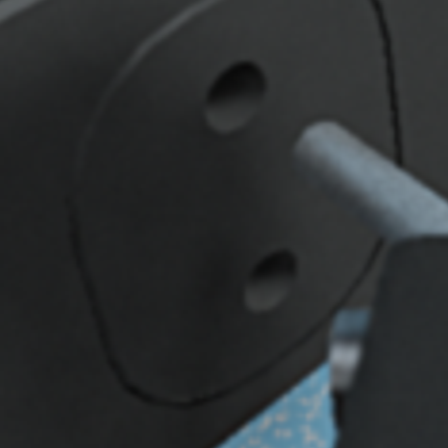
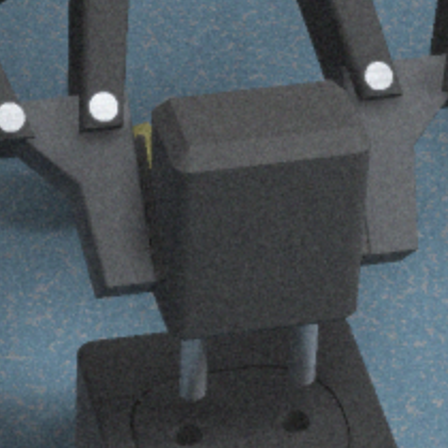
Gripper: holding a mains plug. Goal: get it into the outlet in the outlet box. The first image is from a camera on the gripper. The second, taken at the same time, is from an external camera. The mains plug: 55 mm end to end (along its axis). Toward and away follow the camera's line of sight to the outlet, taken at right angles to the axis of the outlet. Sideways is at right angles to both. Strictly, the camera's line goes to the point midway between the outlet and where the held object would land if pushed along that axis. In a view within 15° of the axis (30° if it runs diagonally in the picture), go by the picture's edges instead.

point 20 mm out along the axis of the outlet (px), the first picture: [444, 320]
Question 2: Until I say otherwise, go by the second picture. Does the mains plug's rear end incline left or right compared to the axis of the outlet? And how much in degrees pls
left, 1°
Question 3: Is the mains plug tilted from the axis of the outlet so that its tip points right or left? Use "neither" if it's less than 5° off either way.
neither
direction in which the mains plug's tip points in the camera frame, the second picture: [-0.03, 0.70, 0.71]
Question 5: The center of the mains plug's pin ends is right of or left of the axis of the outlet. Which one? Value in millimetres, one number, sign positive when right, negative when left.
+0.5
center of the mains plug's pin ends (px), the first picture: [328, 244]
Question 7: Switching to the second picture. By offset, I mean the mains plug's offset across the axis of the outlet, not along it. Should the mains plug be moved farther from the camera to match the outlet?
No
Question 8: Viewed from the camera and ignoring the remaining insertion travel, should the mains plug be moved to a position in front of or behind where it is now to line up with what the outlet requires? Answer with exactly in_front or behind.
in_front
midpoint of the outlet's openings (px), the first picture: [254, 193]
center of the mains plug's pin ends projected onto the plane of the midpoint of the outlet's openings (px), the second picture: [243, 425]
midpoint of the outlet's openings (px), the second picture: [240, 428]
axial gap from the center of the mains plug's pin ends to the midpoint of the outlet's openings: 8.9 mm
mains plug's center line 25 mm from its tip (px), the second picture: [253, 267]
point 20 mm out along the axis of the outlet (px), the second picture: [247, 340]
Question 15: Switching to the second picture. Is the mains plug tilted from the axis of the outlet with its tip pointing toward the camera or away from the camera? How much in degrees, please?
toward, 4°
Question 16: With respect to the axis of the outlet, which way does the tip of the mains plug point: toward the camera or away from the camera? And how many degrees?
toward, 4°
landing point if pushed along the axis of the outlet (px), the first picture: [247, 190]
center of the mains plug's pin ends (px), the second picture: [246, 386]
